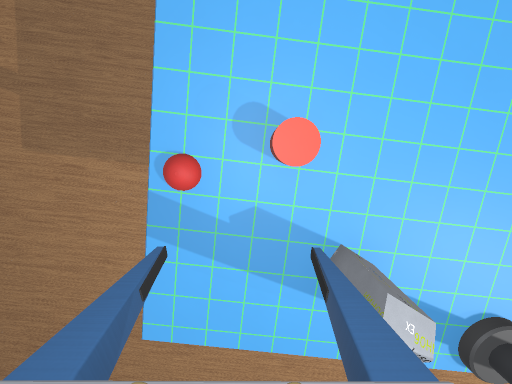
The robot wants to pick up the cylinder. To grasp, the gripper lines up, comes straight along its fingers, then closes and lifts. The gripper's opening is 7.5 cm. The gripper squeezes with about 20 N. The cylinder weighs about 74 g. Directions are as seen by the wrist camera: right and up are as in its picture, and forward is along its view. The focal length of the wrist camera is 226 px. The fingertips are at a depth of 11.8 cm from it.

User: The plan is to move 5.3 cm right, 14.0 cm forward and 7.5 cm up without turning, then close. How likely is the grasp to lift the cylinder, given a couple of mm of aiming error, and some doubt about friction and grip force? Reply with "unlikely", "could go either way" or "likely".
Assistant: likely

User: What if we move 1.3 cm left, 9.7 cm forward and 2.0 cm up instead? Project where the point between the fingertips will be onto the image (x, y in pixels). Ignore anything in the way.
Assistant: (232, 203)

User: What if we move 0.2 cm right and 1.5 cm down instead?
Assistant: (242, 281)

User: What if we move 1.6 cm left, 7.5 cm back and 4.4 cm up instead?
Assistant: (124, 123)
